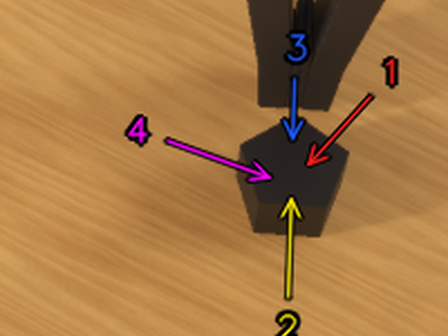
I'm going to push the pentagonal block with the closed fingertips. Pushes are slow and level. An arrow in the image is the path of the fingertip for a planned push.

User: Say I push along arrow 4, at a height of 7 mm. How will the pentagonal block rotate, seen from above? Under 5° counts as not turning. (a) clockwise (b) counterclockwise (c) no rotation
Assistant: c

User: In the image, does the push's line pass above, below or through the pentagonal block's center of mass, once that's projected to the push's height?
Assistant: Through it

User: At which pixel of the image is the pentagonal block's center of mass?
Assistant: (291, 179)

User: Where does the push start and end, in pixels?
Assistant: From (167, 140) to (268, 177)
